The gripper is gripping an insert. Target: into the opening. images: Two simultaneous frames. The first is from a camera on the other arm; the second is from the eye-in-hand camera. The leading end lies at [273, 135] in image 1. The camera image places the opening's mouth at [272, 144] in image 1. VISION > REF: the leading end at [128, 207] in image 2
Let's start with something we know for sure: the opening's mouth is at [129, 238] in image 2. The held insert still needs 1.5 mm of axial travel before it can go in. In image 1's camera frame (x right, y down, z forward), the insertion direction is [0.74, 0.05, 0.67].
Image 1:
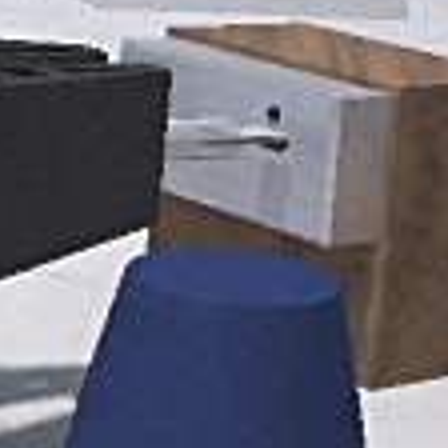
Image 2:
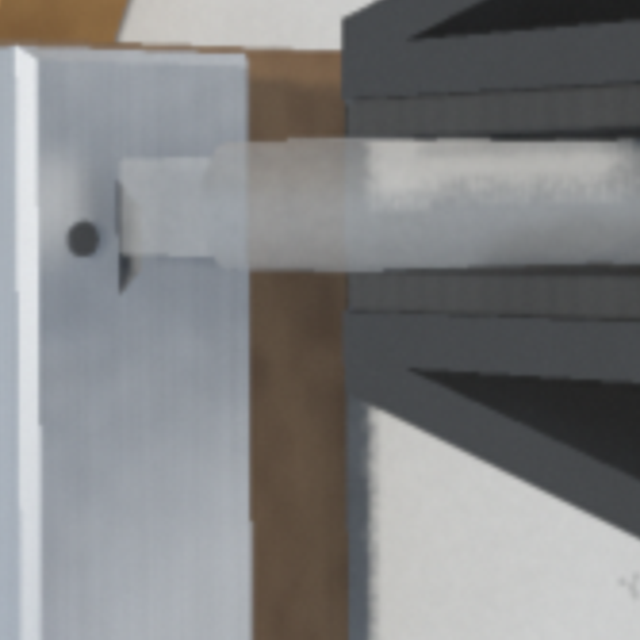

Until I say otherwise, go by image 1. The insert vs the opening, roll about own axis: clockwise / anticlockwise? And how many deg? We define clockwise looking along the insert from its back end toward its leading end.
0°
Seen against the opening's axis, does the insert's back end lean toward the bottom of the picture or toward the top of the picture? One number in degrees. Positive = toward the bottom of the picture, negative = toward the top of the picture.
-1
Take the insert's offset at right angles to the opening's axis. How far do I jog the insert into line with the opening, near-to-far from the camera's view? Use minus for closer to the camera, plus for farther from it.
+2.0 mm
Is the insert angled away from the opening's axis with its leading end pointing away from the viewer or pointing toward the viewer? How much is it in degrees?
0°
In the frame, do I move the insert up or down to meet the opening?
down
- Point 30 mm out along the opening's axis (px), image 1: [73, 160]
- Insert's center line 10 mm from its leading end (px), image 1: [210, 138]
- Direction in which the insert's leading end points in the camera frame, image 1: [0.74, 0.08, 0.67]
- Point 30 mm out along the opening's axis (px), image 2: [605, 239]
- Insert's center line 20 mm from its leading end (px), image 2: [421, 204]
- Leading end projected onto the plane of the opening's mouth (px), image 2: [109, 207]
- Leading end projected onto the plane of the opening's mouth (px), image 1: [282, 134]
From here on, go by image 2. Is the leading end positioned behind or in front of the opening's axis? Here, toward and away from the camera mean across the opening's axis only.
In front
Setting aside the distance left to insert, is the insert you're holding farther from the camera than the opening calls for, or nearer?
Nearer
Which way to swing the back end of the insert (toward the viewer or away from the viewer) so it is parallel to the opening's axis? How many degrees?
1° away
